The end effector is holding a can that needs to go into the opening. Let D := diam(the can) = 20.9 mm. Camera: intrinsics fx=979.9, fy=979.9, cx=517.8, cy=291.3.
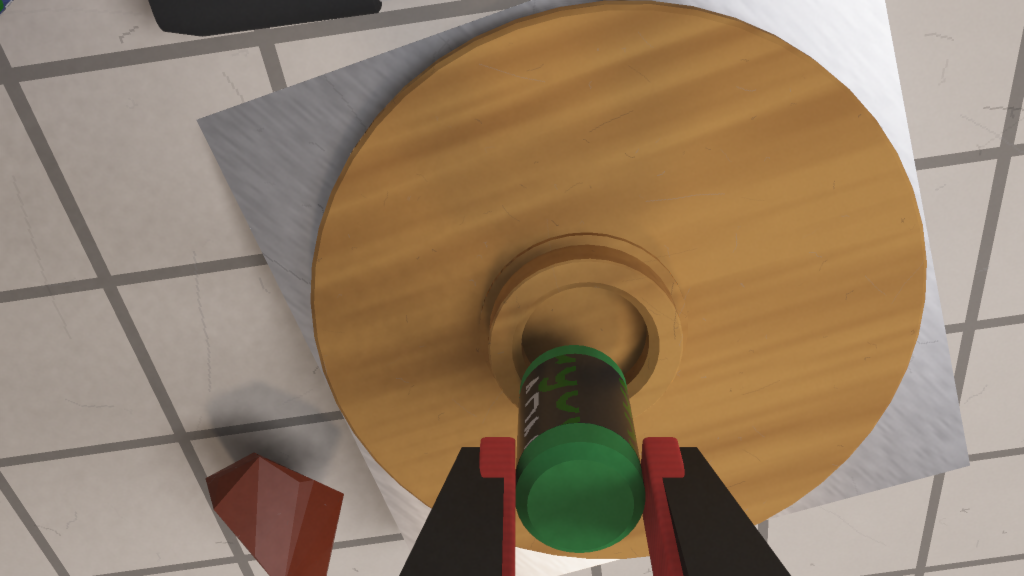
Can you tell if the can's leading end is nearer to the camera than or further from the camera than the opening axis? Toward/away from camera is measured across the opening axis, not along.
further
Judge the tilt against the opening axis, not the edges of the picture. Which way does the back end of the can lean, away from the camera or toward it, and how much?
Toward the camera, 3 degrees.
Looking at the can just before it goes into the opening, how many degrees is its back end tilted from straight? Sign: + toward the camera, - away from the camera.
+3°
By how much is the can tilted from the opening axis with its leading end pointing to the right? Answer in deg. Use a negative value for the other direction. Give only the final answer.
1
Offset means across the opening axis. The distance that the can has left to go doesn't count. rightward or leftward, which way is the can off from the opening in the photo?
leftward
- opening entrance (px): [585, 349]
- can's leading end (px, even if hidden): [572, 389]
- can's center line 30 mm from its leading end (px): [578, 471]
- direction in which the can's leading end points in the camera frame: [0.02, -0.37, 0.93]
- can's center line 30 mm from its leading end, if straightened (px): [581, 480]
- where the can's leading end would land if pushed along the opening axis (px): [572, 383]
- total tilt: 3°
